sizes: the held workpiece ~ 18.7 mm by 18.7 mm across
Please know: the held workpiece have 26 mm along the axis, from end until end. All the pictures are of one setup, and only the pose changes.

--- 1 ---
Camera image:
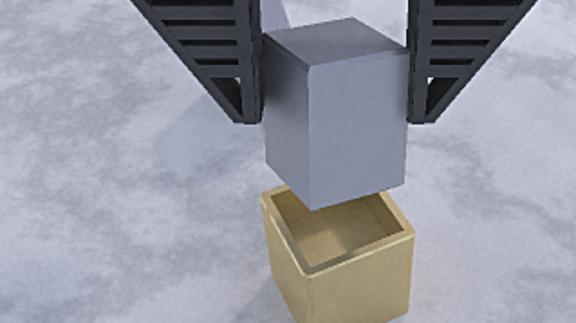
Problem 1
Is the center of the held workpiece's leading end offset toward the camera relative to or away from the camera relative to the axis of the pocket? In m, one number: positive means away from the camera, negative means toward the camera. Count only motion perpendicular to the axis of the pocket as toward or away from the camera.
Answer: 0.0000

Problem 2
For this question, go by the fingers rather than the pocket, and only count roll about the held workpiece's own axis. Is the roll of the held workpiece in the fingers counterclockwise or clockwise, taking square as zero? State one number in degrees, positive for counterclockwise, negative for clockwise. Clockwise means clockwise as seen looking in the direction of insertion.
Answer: 28

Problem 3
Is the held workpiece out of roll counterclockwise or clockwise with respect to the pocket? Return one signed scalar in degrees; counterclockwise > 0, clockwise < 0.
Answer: 3

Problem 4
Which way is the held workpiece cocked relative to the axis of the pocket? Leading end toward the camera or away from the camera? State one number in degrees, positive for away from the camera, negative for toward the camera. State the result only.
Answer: -17

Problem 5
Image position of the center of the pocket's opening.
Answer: (335, 212)

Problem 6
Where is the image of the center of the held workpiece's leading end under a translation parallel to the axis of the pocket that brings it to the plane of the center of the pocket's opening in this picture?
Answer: (335, 212)

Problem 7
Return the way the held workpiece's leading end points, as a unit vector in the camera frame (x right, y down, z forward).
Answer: [0.00, 0.85, 0.53]

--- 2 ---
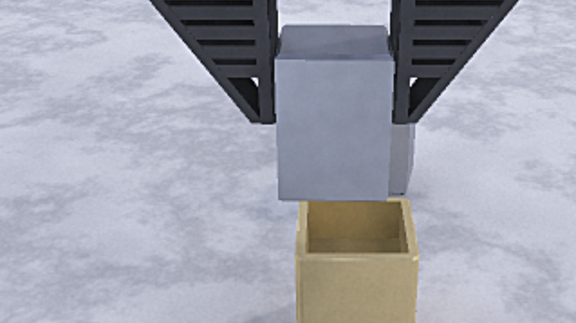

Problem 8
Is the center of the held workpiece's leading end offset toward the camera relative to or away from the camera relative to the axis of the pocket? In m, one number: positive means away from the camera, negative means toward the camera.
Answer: -0.0064

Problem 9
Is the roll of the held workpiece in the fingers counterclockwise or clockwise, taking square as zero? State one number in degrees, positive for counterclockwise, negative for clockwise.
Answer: 0

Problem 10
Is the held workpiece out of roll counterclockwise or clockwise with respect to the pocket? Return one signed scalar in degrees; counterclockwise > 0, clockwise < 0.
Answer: 0

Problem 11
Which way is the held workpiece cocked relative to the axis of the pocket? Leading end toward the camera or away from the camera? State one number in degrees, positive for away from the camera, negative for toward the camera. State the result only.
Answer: -2

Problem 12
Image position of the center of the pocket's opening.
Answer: (355, 225)

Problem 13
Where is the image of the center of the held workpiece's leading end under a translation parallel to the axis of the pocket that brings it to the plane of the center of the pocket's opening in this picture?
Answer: (333, 243)

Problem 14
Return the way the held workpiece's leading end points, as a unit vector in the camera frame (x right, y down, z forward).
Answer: [-0.01, 0.88, 0.47]

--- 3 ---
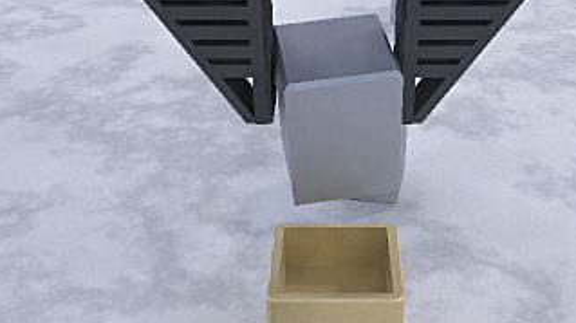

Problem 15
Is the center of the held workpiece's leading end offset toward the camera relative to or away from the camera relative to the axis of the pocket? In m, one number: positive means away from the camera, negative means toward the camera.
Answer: 0.0133

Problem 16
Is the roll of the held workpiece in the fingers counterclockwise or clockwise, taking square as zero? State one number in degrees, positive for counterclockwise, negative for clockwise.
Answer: 10

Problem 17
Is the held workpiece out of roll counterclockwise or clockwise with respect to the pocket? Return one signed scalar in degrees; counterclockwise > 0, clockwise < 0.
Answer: 10

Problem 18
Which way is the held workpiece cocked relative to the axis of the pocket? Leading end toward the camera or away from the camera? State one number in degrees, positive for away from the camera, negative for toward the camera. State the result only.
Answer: 13

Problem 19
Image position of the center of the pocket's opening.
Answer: (335, 258)

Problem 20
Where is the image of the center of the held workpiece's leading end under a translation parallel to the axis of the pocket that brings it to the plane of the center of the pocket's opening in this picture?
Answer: (337, 217)

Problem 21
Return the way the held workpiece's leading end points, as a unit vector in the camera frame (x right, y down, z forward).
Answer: [0.03, 0.71, 0.70]

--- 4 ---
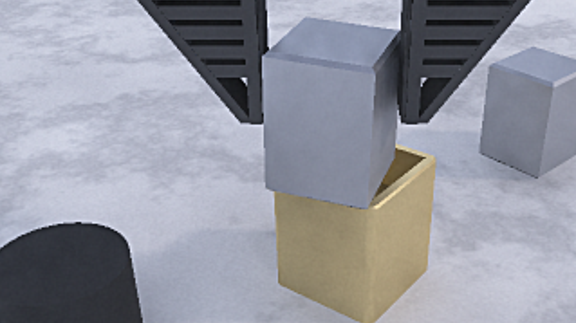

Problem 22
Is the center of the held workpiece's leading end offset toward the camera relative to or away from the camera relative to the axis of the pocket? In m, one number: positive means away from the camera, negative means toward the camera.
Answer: -0.0058

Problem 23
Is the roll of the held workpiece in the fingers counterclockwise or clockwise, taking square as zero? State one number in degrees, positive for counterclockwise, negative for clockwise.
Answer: -18

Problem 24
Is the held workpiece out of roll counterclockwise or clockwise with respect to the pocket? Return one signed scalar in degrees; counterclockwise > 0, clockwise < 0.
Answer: 17

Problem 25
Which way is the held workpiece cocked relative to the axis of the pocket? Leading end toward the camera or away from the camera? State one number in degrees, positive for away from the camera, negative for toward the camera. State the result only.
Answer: 1

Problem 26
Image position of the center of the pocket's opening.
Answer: (355, 163)

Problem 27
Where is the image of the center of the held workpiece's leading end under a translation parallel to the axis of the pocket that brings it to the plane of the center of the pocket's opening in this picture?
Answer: (332, 178)

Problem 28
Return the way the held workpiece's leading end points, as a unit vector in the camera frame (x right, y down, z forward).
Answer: [-0.03, 0.84, 0.55]

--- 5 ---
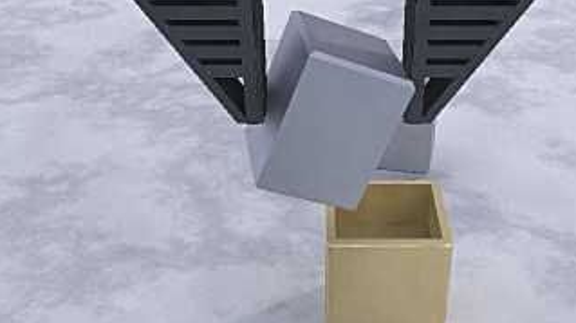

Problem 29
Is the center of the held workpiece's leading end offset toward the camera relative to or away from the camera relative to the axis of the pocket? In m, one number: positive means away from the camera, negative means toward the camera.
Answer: -0.0032

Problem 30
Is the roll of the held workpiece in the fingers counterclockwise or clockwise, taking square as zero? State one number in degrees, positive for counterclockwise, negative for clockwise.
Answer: 12

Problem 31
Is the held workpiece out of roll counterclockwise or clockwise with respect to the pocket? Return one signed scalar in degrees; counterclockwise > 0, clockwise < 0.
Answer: 12

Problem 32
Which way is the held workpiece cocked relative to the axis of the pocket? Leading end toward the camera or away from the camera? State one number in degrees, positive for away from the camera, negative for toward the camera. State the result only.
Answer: -2

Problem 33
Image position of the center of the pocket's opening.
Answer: (386, 210)

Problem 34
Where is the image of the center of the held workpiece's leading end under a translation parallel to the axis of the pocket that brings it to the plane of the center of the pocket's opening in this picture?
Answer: (298, 218)

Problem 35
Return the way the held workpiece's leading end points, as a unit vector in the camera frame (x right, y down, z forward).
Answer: [-0.38, 0.80, 0.47]

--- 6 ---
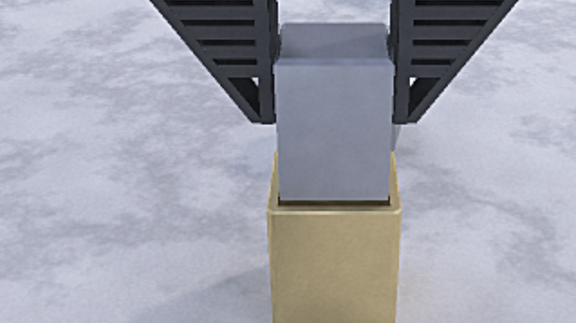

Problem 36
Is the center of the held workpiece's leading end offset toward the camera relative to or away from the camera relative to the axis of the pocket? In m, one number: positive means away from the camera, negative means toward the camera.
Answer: 0.0000

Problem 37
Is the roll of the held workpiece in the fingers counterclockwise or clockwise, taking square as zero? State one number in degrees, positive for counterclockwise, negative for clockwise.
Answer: 0

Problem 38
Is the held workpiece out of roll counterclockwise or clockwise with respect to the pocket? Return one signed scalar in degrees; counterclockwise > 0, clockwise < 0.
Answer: 0

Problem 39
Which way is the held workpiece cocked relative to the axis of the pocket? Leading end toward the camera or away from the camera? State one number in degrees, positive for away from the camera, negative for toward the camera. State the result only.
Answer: 0

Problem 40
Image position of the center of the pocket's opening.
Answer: (334, 177)

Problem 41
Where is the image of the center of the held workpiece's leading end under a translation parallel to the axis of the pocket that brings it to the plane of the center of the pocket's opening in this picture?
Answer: (334, 177)

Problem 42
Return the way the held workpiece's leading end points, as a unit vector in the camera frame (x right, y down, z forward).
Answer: [0.00, 0.85, 0.53]

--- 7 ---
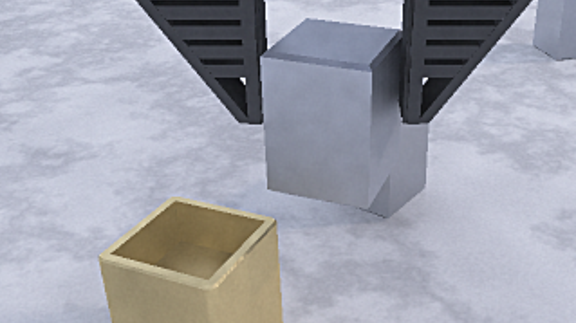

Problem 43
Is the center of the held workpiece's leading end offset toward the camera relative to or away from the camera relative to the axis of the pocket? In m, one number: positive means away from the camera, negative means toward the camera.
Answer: 0.0070

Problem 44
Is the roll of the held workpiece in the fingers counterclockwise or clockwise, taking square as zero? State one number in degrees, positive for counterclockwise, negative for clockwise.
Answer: -20

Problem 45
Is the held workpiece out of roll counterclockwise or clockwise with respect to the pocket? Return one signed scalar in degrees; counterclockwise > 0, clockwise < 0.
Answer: 3

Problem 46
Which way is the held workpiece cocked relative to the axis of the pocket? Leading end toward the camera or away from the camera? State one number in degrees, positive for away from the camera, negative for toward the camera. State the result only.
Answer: 2

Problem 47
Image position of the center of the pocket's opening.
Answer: (190, 237)

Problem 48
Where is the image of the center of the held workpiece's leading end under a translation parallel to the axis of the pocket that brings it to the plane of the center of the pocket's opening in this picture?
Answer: (335, 206)

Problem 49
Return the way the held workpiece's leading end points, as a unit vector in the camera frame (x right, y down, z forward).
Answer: [0.00, 0.85, 0.53]

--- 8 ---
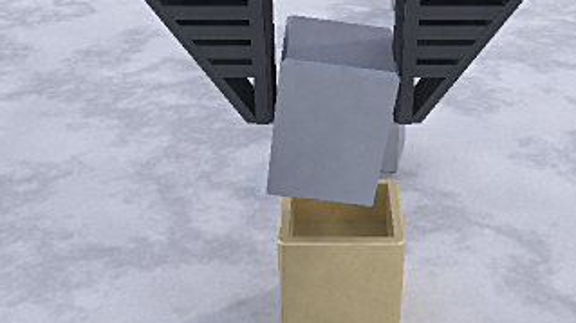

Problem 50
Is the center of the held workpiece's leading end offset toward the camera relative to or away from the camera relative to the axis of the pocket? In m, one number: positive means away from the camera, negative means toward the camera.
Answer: -0.0026

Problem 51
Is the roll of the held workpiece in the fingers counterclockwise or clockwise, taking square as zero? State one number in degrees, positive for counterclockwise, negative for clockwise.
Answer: 0

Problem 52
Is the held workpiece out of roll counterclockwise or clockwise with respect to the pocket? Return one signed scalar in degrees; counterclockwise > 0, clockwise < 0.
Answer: 0

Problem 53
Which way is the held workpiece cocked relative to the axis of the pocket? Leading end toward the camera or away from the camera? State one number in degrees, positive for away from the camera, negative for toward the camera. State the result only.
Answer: 4

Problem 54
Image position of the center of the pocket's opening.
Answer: (340, 208)

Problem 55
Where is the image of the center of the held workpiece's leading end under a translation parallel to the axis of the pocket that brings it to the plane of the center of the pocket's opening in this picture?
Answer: (320, 216)

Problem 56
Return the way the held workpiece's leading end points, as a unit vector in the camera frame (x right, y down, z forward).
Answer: [-0.14, 0.80, 0.58]
